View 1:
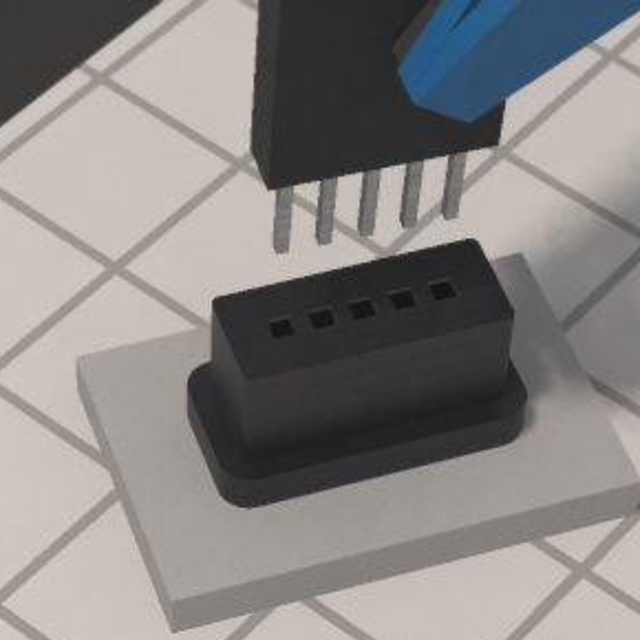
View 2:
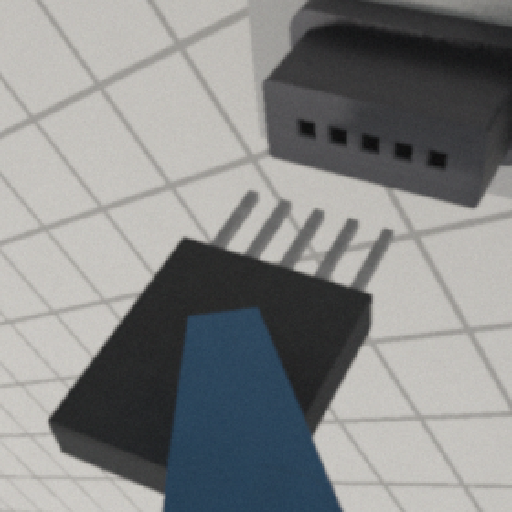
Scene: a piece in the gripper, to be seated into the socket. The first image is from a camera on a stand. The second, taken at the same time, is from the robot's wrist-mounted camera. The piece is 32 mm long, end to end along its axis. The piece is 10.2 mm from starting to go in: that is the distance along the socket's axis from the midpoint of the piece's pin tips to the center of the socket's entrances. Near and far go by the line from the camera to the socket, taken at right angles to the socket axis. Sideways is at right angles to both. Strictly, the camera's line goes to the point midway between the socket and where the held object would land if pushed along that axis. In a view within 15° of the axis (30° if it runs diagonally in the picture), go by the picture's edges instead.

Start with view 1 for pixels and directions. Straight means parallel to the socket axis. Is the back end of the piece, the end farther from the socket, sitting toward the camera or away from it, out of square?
Toward the camera
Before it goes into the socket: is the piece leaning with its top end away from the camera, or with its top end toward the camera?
toward
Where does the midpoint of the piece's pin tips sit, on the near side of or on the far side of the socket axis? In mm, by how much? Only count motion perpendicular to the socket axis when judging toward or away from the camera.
Near side, 1 mm
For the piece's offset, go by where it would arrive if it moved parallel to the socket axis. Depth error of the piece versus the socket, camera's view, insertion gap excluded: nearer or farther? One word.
nearer
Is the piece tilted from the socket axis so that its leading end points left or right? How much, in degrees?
Left, 2°
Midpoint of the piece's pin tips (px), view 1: (365, 231)
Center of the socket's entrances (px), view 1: (363, 307)
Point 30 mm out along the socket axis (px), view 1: (383, 30)
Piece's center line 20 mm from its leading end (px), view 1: (386, 46)
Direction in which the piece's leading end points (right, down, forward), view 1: [-0.05, 0.55, 0.83]
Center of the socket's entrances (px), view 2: (369, 144)
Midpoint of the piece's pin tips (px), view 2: (319, 213)
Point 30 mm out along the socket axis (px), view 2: (225, 352)
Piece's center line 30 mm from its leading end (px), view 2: (162, 459)
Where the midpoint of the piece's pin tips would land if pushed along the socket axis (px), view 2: (362, 151)
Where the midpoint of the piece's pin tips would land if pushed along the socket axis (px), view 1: (359, 319)
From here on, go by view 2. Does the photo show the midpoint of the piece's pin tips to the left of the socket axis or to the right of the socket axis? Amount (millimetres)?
0 mm
